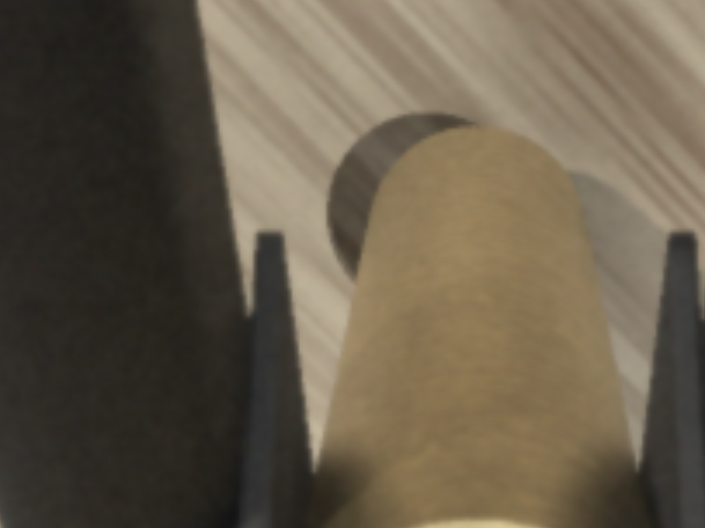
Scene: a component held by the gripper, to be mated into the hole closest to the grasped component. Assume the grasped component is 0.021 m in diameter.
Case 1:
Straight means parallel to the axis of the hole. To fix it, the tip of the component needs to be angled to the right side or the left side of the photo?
It needs to be angled to the right side.
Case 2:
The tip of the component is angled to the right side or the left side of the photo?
It is angled to the left side.
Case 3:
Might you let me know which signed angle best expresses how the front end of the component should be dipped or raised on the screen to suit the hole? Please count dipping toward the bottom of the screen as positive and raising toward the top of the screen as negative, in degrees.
+2°
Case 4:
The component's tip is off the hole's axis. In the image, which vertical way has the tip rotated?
Up
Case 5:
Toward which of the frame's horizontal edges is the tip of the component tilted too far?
Toward the top edge
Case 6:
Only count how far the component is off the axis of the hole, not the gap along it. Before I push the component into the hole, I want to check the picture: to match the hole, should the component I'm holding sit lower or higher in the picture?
lower
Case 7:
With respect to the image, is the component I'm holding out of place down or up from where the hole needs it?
up
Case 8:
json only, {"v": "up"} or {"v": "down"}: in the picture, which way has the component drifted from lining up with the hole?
{"v": "up"}
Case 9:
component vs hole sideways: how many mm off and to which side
5.5 mm, right
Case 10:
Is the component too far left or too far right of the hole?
right
